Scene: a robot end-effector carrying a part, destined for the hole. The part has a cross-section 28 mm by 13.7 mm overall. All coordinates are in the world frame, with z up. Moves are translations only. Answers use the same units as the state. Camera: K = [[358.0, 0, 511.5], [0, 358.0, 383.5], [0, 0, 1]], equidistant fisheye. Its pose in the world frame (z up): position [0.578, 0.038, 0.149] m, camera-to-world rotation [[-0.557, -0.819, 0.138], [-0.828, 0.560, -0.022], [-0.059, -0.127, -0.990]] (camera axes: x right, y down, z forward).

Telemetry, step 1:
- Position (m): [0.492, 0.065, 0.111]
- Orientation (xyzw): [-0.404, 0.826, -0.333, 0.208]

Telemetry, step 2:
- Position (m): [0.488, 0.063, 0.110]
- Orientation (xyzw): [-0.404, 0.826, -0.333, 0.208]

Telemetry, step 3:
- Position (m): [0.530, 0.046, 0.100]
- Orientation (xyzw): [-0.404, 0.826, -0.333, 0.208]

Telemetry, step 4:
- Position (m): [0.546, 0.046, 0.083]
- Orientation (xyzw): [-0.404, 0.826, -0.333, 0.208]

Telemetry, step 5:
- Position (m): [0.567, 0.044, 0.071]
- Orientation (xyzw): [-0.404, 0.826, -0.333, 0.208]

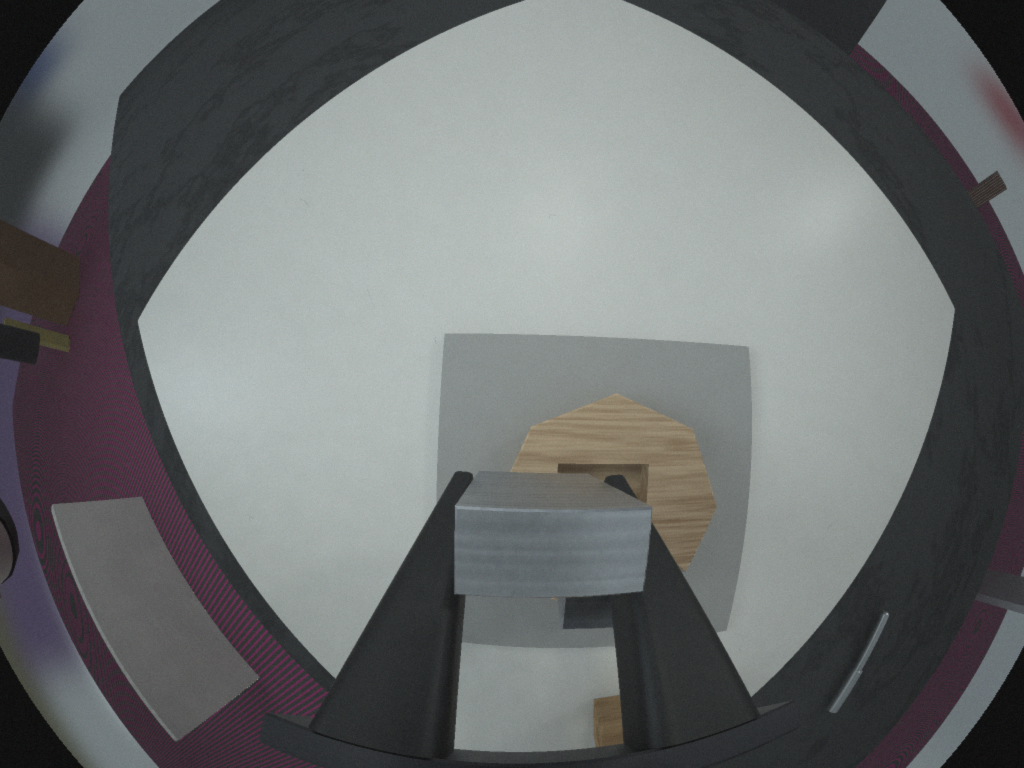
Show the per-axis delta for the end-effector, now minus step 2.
[0.079, -0.019, -0.039]
